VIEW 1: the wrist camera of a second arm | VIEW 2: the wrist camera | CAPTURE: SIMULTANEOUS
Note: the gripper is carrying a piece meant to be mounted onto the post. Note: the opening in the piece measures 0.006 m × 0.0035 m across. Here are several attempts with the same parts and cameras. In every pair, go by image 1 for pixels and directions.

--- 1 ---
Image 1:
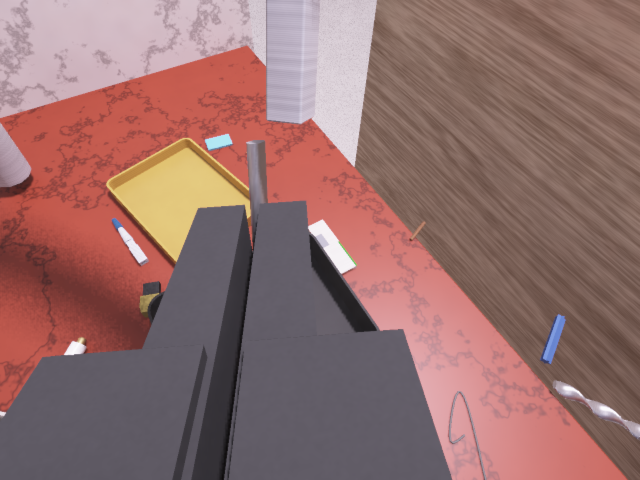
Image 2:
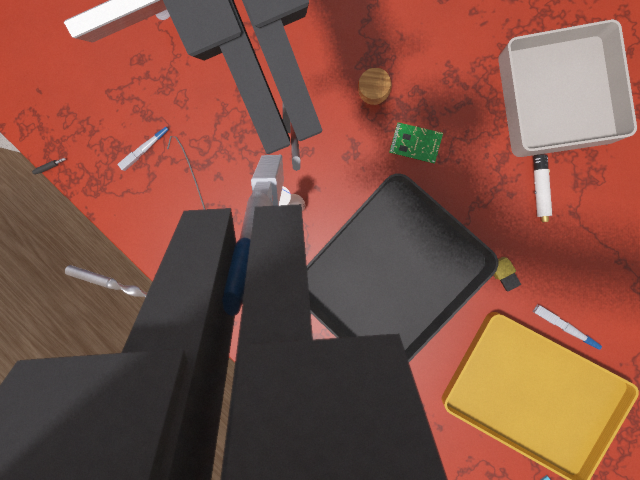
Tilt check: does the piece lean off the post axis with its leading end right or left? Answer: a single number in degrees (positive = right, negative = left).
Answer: -2

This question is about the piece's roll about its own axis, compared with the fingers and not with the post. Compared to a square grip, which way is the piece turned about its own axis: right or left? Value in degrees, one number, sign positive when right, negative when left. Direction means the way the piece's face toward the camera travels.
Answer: 0

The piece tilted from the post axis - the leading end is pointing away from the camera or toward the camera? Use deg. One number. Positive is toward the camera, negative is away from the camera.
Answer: -5
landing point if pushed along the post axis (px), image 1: (291, 144)

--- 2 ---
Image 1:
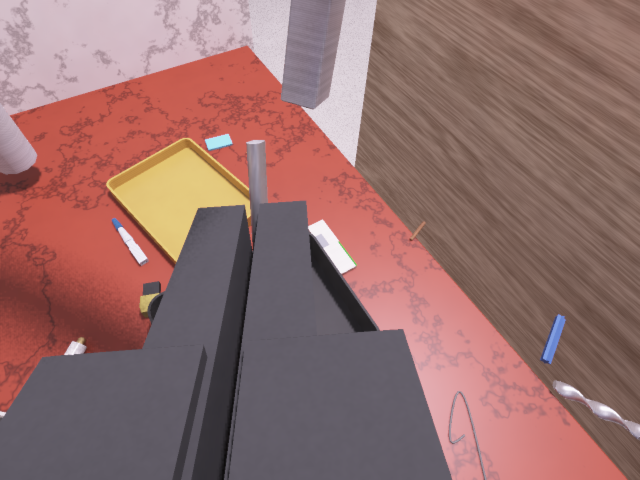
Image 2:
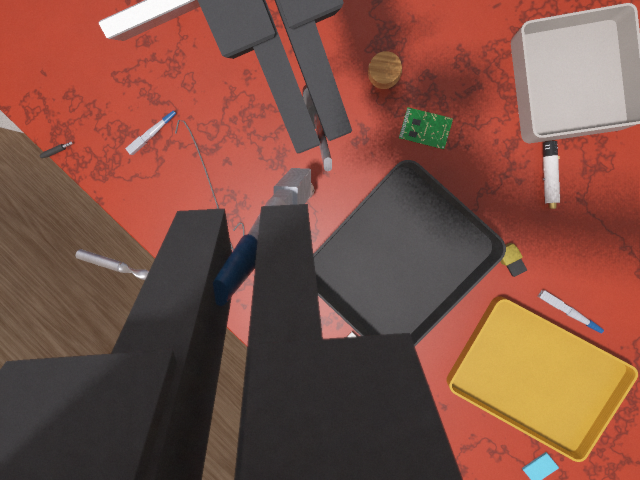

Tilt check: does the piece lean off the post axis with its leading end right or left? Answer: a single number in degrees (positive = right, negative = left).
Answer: -7

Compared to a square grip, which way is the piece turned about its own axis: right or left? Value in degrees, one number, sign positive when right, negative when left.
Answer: -3

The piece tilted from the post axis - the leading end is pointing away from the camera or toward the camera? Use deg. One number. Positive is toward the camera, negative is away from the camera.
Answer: -15
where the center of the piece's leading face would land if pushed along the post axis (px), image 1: (305, 142)

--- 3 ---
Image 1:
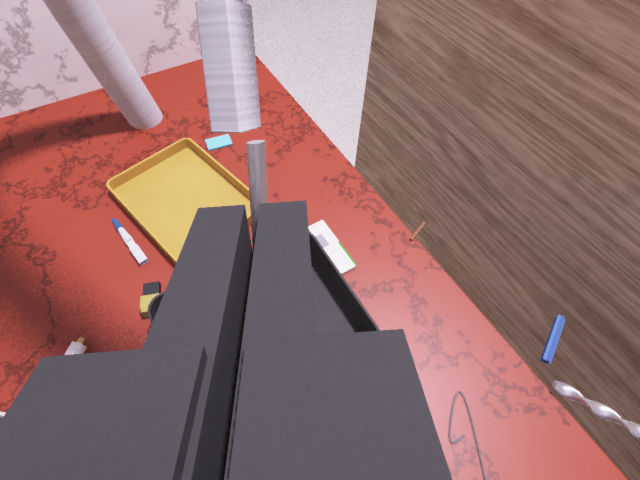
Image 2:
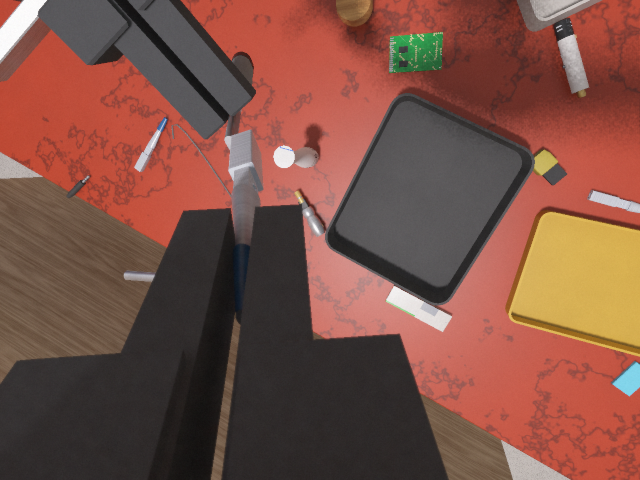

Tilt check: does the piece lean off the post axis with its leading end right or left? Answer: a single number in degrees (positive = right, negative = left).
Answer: 2

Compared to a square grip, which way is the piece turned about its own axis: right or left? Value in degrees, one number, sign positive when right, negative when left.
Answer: 14

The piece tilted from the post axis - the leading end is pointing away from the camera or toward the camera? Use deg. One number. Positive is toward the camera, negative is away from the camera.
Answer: 1
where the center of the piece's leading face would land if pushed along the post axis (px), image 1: (237, 139)

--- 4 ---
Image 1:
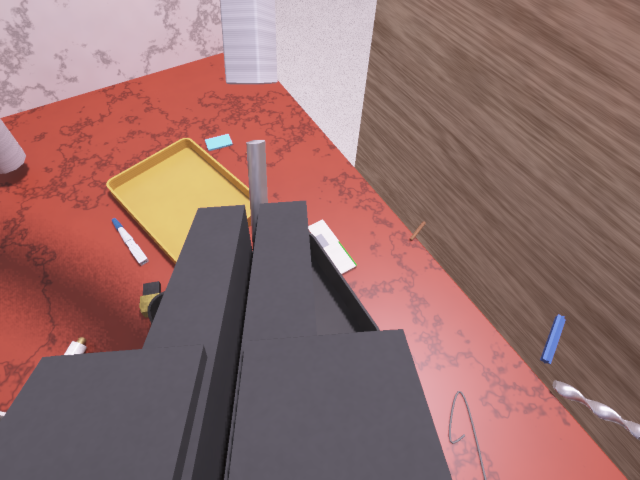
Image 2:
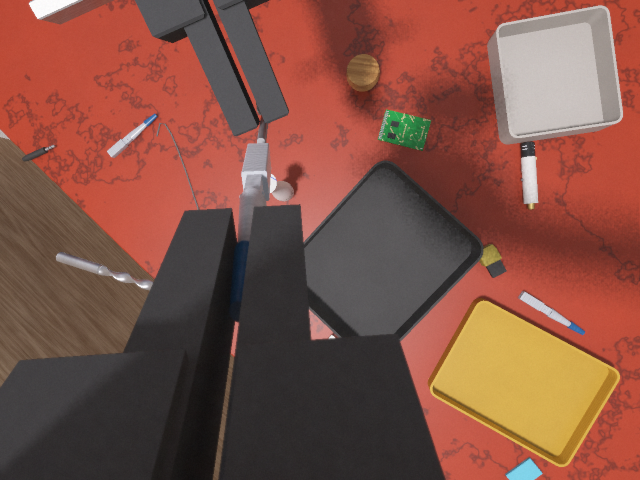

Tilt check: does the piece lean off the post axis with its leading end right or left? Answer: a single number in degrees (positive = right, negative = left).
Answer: 0

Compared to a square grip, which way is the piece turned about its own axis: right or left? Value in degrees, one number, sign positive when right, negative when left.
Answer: 0

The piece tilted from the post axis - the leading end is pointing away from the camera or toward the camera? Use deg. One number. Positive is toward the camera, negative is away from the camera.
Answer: 0
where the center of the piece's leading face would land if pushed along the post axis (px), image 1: (255, 141)

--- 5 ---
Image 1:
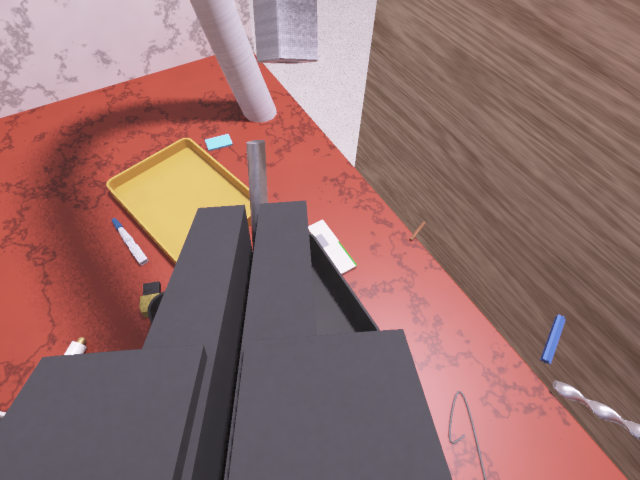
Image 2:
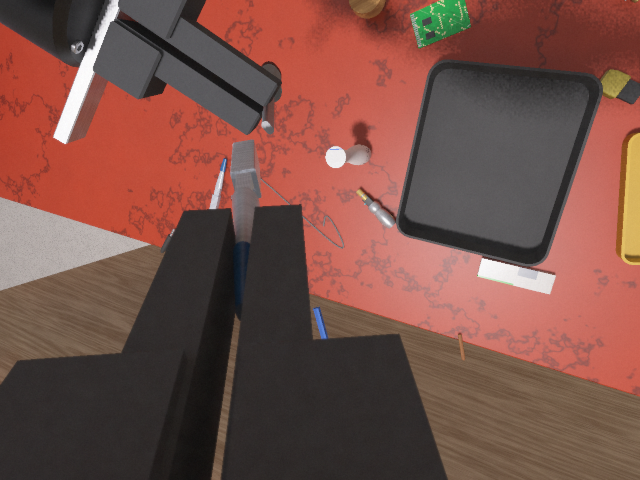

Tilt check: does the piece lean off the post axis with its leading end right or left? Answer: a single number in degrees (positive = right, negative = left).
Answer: 2

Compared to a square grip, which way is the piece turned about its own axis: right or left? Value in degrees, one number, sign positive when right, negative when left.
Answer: 6

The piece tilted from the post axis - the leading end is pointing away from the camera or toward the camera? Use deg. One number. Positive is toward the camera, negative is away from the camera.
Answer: 3
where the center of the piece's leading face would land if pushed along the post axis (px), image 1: (289, 144)

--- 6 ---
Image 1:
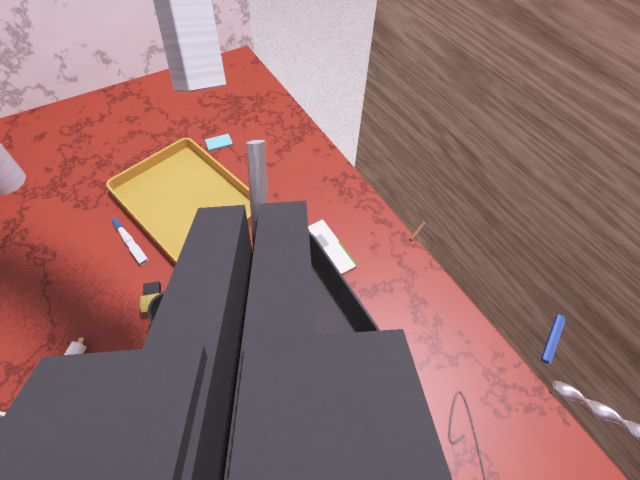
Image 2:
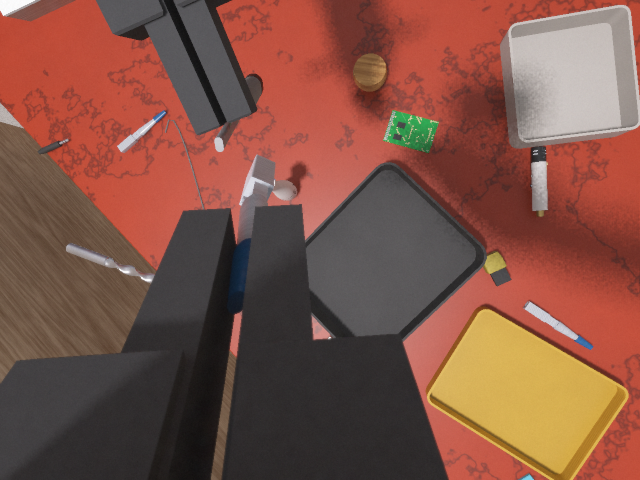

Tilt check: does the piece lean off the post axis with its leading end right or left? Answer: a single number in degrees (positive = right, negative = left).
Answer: 6

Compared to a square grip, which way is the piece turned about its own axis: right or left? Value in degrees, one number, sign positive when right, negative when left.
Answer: -28

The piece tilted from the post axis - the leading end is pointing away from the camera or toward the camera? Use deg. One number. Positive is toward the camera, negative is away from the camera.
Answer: -3
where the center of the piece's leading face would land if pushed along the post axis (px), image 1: (205, 134)
